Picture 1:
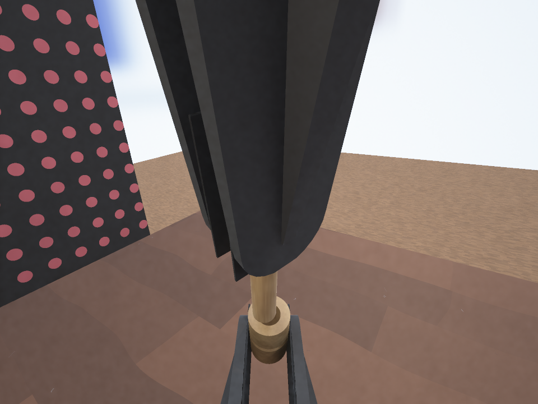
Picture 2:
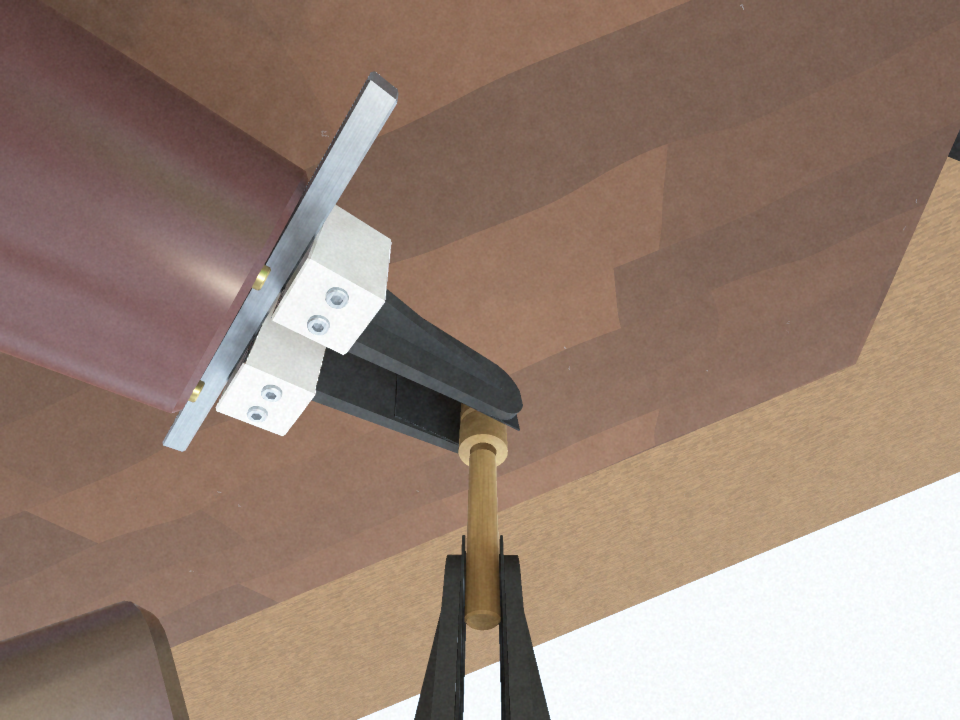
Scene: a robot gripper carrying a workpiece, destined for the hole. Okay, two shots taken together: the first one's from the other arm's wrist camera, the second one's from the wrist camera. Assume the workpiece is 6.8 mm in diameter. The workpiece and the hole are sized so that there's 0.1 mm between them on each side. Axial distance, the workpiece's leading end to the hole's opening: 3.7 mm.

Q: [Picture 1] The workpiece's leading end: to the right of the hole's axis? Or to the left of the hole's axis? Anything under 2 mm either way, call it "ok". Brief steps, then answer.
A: Tip at [264, 312], hole at [269, 314]
Gap along the axis ≈ 3.7 mm
Pushed straight in, it lands at [264, 318]
Its miss has a component of 4.7 px left
Scale that way ≈ 3.3 px/mm
Offset = 4.7 / 3.3 = 1.4 mm
Final answer: ok

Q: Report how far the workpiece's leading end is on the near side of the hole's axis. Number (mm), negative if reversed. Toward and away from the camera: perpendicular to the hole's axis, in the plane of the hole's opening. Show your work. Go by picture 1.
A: Picture 1: tip at [264, 312], hole at [269, 314]
Picture 2: tip at [482, 457], hole at [483, 452]
Let g be the gap along the axis, d the offset away from picture 1's camera, and s the offset to the right in picture 1
s ≈ -1.4 mm
In picture 1 it looks 0.5 mm out along the axis: 0.45 g + 0.89 d + 0.02 s = 0.5
In picture 2 it looks 1.3 mm out along the axis: 0.71 g + 0.43 d + 0.56 s = 1.3
Solving: g = 3.7 mm, d = -1.3 mm
Final answer: 1.3

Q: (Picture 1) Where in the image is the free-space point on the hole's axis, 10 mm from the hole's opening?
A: [269, 296]

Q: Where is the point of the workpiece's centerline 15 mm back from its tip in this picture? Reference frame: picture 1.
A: [263, 283]

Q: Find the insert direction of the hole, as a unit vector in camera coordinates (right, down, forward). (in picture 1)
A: [0.00, 0.75, 0.66]

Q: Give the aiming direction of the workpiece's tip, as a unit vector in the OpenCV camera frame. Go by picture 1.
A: [0.00, 0.75, 0.66]

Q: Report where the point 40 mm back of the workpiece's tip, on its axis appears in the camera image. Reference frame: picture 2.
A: [482, 614]

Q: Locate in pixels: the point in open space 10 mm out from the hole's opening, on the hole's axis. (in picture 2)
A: [483, 481]

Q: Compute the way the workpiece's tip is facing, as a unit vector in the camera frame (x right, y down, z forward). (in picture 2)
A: [0.01, -0.57, 0.82]

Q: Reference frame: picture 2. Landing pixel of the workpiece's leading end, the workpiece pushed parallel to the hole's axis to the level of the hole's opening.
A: [482, 447]

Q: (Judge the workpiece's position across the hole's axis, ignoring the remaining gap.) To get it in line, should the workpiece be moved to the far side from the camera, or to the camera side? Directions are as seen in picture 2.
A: To the far side from the camera, 1.9 mm.

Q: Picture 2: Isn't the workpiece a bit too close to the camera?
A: Yes
